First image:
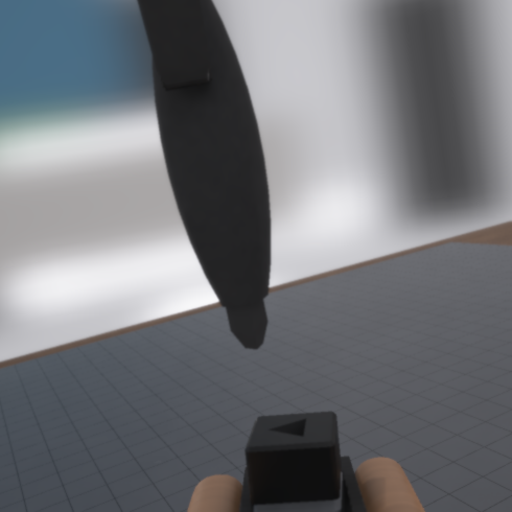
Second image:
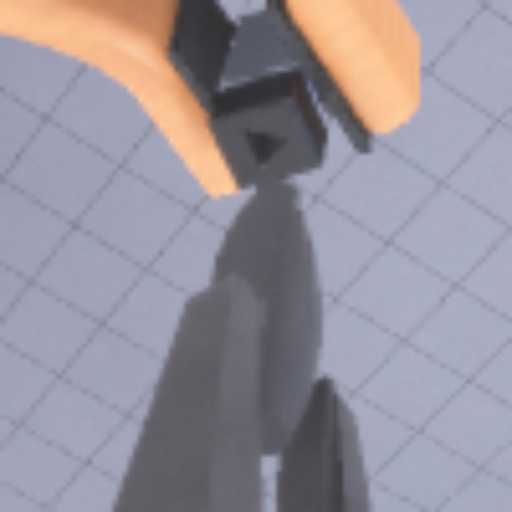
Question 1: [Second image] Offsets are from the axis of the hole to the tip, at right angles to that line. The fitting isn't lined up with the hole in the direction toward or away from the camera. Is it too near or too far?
Too near

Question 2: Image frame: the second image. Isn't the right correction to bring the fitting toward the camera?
No

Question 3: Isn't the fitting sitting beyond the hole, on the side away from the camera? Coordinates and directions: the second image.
No

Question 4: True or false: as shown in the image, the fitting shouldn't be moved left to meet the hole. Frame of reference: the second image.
False

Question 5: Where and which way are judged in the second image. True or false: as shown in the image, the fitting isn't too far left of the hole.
True

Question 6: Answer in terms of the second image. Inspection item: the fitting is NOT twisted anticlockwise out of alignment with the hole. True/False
True

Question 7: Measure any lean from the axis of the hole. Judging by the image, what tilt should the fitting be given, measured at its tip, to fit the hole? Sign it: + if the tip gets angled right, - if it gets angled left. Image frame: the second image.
4°

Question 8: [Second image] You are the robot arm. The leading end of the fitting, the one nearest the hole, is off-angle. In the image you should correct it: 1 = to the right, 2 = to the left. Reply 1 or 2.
1

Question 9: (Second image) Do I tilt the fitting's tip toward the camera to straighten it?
Yes.

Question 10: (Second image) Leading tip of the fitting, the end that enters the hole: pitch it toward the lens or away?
Toward the lens

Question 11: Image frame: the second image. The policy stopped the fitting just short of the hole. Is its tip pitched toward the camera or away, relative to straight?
Its tip is pitched away from the camera.
